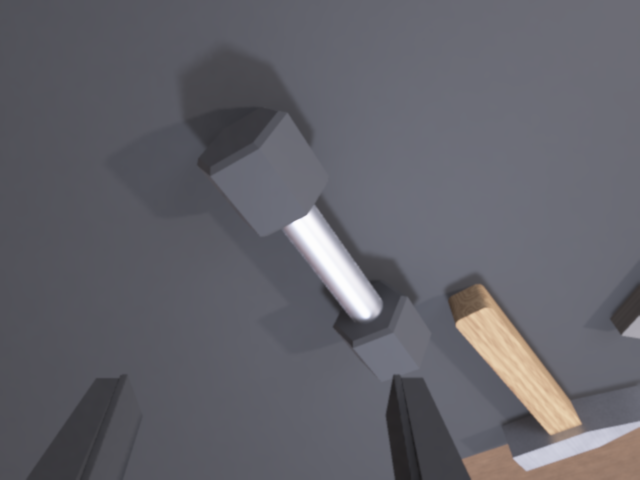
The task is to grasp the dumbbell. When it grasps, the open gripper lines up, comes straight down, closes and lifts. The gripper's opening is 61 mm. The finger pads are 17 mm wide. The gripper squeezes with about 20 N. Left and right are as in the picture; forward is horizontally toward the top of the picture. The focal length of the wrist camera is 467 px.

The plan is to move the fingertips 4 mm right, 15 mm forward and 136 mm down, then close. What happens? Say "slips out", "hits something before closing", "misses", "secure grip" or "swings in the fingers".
misses

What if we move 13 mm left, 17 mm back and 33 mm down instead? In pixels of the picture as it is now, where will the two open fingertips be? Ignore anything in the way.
(139, 338) and (330, 338)

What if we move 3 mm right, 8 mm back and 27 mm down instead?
(179, 332) and (384, 332)

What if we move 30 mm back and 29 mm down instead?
(183, 373) and (368, 373)

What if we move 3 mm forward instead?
(133, 387) and (389, 387)

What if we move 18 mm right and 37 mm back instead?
(231, 470) and (440, 469)

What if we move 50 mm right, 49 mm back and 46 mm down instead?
(333, 365) and (491, 365)

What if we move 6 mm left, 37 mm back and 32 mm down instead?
(170, 378) and (348, 378)

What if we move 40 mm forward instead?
(84, 267) and (407, 269)
